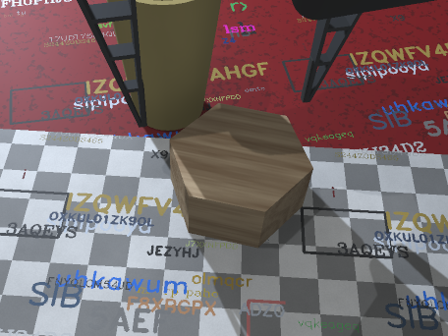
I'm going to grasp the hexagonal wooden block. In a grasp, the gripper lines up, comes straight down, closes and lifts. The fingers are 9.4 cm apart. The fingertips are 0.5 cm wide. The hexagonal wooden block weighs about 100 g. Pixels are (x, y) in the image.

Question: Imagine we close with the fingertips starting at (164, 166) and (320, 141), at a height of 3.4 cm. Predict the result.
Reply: It's held firmly, and lifts cleanly.
